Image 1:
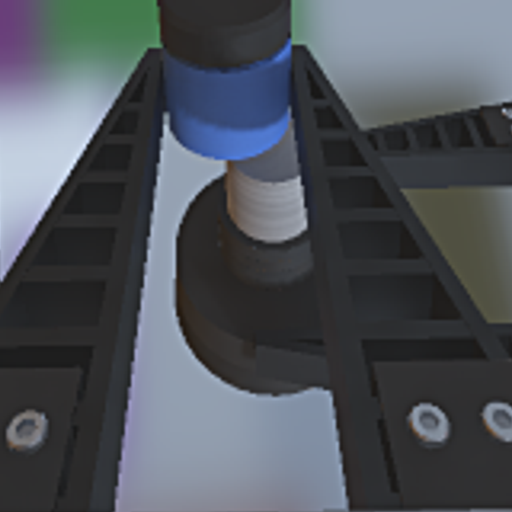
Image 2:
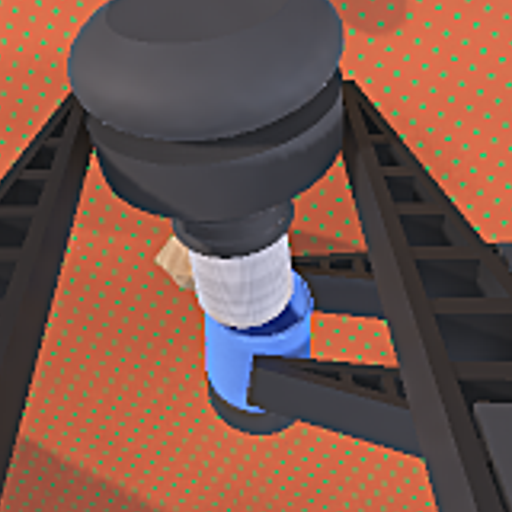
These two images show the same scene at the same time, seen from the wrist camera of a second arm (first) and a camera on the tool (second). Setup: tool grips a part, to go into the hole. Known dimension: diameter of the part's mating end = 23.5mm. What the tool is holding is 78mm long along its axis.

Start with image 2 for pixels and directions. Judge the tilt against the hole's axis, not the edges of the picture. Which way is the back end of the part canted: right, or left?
It's canted left.

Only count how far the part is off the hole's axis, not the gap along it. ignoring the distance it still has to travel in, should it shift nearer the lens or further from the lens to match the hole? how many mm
further from the lens, 10.5 mm

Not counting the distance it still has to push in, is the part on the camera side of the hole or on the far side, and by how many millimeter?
On the camera side, 10.5 mm.

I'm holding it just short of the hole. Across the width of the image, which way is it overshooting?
To the left.
